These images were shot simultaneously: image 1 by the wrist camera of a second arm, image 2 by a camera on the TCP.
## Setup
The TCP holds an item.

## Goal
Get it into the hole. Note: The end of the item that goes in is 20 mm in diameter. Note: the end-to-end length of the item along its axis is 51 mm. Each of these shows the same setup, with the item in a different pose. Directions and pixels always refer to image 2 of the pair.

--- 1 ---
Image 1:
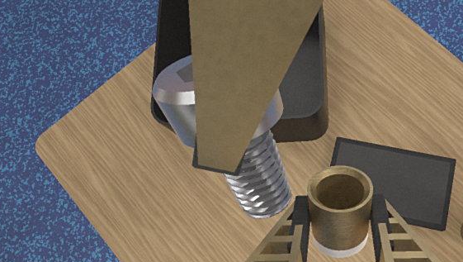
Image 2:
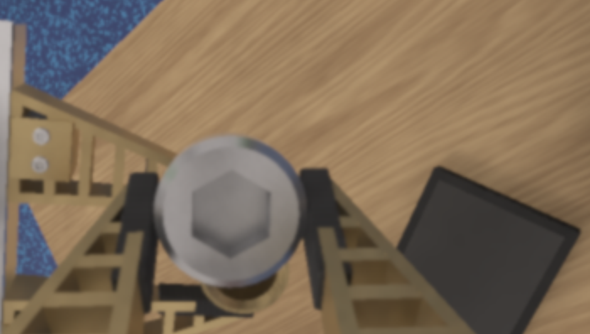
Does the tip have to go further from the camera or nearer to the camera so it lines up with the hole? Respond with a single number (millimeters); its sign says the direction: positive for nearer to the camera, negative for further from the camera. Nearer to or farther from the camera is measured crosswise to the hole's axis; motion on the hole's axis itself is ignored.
-29
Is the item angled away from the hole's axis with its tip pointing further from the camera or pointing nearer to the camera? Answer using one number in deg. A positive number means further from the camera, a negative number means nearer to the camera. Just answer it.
6
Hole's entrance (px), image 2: [244, 271]

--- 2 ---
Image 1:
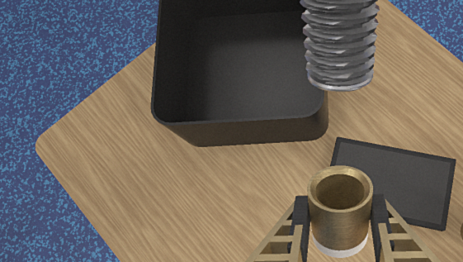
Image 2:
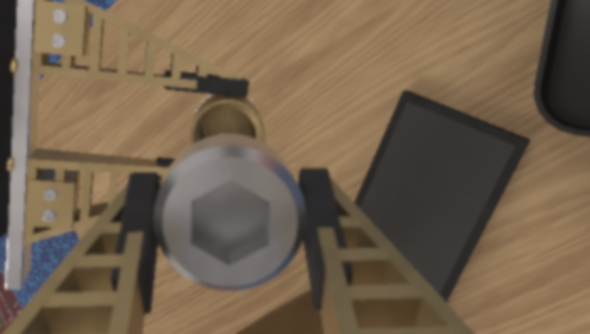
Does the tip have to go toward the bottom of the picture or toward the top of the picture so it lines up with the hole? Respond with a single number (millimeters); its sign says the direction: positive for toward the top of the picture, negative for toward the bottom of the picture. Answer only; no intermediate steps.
0
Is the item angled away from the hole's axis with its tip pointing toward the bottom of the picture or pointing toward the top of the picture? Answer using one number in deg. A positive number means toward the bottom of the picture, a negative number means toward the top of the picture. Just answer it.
0
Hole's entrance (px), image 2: [227, 137]

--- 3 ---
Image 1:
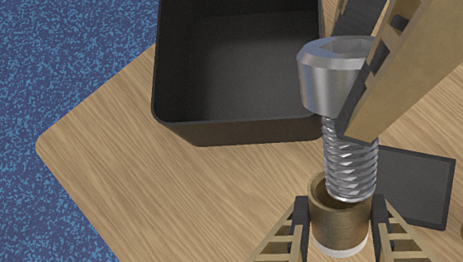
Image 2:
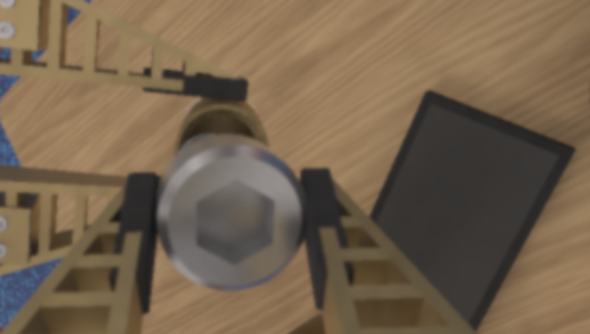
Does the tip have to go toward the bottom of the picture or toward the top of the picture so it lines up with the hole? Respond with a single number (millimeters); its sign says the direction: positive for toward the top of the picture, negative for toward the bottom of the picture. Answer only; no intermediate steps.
4
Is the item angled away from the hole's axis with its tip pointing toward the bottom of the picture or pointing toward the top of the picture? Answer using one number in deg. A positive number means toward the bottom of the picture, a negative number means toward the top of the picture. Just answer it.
1
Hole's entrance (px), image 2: [221, 151]

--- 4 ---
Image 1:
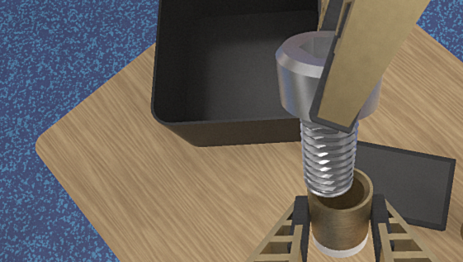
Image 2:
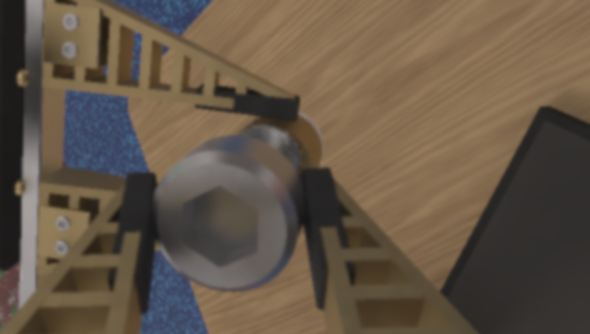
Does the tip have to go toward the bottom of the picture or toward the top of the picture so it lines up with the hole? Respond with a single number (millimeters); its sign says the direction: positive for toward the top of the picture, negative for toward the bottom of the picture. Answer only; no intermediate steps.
-5
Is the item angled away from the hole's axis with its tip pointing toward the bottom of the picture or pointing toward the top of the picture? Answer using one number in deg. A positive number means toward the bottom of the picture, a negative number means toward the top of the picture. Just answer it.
-3
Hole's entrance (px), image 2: [265, 171]
